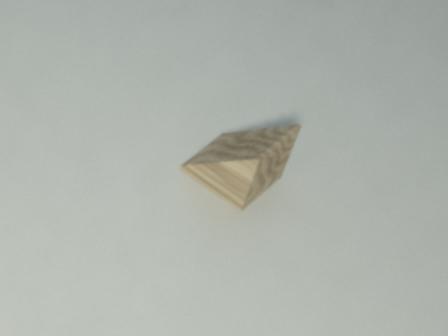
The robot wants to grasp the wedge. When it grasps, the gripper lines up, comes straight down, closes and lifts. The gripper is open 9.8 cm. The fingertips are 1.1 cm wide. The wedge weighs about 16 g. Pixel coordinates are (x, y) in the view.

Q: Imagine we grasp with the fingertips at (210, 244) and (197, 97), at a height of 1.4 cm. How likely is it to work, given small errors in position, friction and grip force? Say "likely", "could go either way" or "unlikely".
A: unlikely
